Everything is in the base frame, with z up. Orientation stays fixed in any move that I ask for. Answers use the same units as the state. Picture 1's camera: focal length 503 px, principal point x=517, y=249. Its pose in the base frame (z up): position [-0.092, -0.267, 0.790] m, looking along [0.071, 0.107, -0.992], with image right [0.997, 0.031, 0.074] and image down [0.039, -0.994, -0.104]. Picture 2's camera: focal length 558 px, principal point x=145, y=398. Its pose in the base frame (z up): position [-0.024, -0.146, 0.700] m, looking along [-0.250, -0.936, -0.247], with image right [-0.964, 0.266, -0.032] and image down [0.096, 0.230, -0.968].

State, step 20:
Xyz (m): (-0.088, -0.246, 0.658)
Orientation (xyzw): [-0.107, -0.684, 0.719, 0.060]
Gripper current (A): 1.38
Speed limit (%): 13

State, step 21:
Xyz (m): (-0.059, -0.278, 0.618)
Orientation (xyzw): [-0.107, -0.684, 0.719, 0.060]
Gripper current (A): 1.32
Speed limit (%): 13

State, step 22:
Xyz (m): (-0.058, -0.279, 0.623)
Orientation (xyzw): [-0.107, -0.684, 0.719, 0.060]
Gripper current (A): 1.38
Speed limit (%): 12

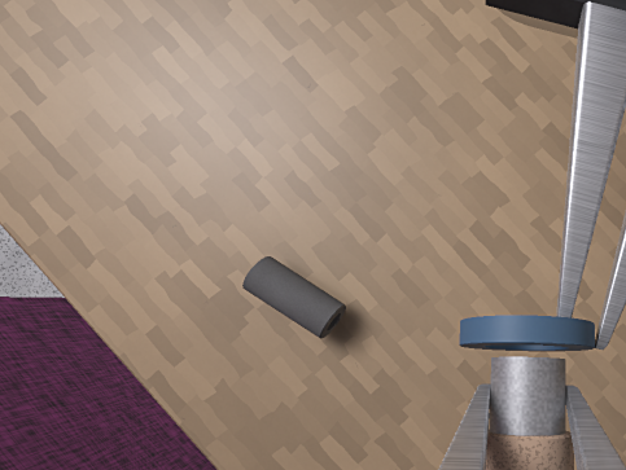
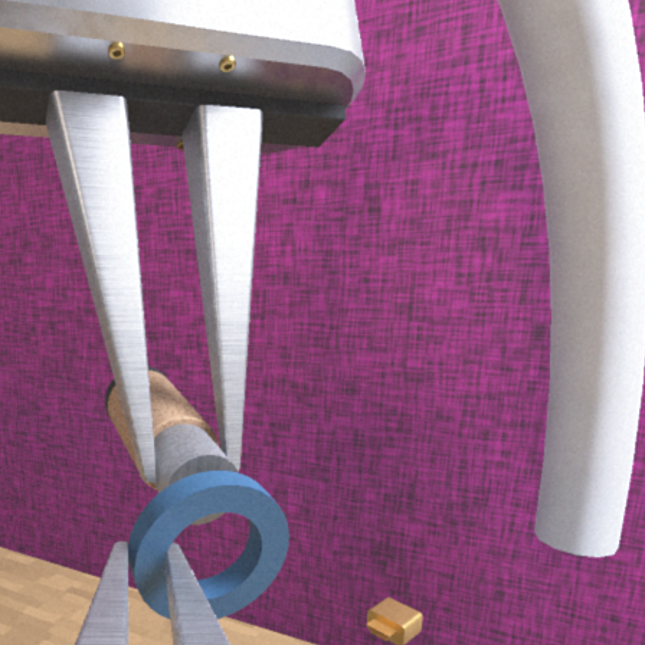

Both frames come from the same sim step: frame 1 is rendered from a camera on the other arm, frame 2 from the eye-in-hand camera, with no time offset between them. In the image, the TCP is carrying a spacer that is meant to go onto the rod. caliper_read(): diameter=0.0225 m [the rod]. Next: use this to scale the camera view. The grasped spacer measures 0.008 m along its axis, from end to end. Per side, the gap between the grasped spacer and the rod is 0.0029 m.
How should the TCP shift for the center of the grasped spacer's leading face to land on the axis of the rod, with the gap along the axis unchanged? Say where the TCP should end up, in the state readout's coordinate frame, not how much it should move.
(-0.059, -0.277, 0.636)

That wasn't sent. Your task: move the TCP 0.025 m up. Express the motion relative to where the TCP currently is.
(0.000, 0.000, 0.025)

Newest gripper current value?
1.38 A

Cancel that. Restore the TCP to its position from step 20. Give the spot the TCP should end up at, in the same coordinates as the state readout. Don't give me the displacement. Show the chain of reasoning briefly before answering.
Now at (-0.058, -0.279, 0.623)
Move by (-0.030, 0.033, 0.035)
x: -0.058 - 0.030 = -0.088
y: -0.279 + 0.033 = -0.246
z: 0.623 + 0.035 = 0.658
Answer: (-0.088, -0.246, 0.658)
